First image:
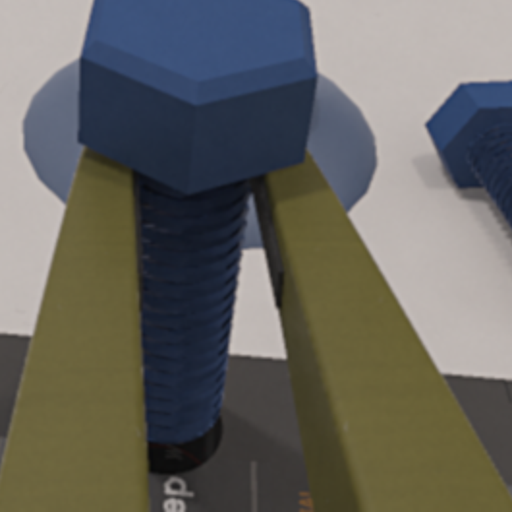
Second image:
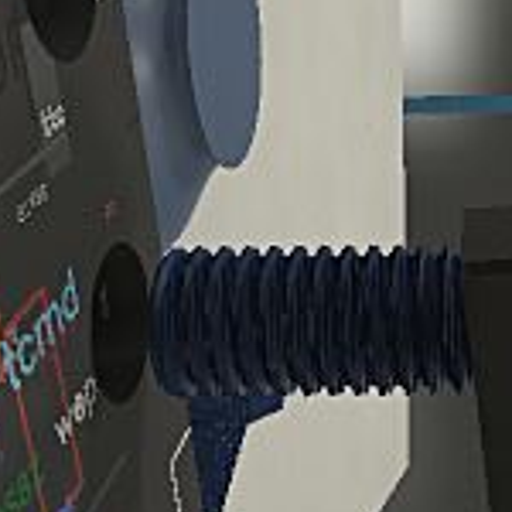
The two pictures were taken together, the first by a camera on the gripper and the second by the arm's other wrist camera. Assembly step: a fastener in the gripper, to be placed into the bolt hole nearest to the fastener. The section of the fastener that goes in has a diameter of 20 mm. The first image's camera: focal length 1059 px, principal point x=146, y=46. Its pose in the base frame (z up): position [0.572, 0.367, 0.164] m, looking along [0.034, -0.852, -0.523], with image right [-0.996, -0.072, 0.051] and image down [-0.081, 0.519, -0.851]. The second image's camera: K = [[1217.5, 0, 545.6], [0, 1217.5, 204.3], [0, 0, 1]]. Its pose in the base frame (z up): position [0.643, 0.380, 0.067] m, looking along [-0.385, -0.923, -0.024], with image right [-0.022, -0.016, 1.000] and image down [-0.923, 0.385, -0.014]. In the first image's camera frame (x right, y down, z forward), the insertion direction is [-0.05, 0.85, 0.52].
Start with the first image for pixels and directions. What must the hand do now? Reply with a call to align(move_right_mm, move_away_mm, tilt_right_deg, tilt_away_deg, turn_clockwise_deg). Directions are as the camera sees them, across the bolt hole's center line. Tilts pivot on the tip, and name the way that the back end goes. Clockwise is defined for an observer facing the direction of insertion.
align(0.0, 0.0, 0, 0, 0)
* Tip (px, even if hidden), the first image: x=166, y=398
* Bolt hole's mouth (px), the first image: x=164, y=423
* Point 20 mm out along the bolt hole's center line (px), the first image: x=171, y=344
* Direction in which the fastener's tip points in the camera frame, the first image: [-0.05, 0.85, 0.52]
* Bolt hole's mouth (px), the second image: x=122, y=322
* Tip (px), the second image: x=172, y=321
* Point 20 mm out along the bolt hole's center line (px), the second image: x=276, y=320
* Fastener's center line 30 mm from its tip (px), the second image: x=404, y=319
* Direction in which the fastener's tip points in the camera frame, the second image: [-1.00, 0.01, 0.02]
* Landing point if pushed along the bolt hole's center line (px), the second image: x=122, y=322
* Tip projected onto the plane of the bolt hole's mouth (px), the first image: x=164, y=423
